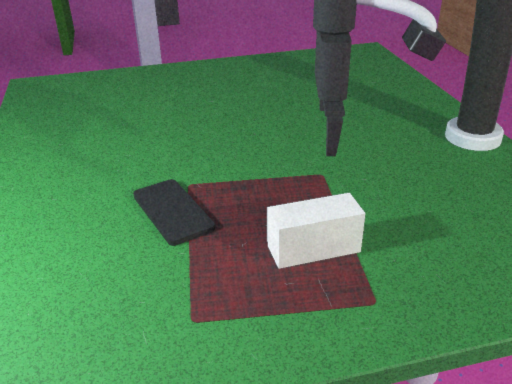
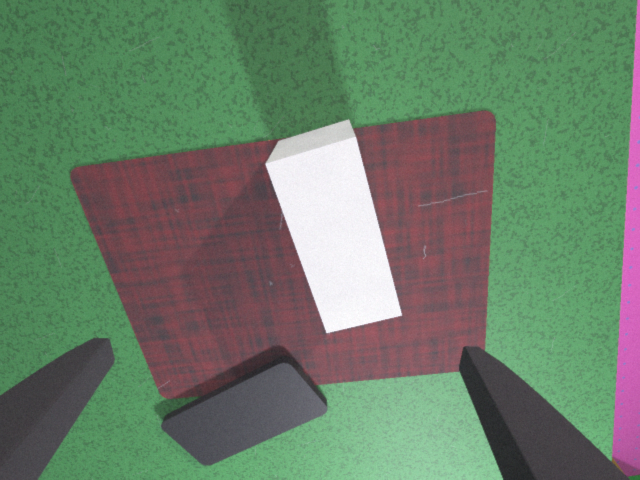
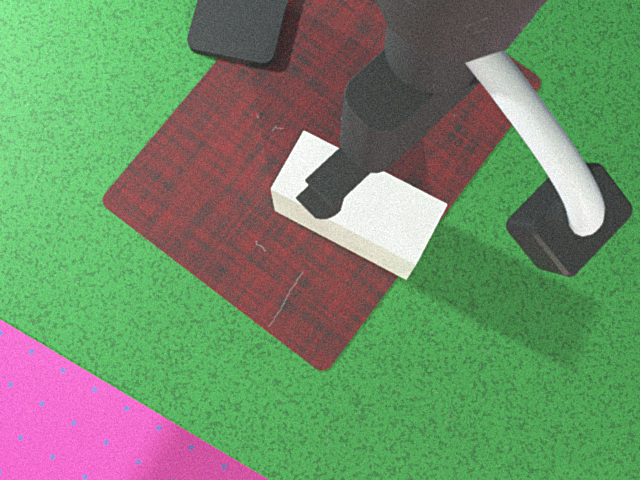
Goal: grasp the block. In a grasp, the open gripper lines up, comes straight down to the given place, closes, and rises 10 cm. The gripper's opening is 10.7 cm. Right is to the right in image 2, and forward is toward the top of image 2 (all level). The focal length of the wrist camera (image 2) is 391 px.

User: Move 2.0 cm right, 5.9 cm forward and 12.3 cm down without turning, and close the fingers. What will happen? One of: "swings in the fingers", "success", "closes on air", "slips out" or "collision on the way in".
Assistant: closes on air

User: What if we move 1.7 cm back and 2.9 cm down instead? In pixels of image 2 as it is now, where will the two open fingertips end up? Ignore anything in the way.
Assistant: (158, 334) and (431, 340)

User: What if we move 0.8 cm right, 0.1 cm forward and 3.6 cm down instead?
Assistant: (179, 283) and (453, 289)

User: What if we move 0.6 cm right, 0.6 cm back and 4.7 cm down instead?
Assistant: (185, 286) and (439, 292)
